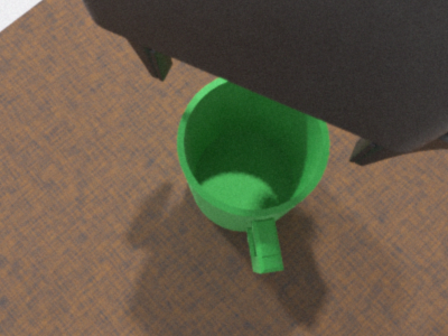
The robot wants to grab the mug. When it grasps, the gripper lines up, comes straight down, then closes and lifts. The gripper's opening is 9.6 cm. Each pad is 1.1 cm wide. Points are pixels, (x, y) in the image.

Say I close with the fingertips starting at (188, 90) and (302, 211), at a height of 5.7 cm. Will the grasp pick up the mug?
Yes.
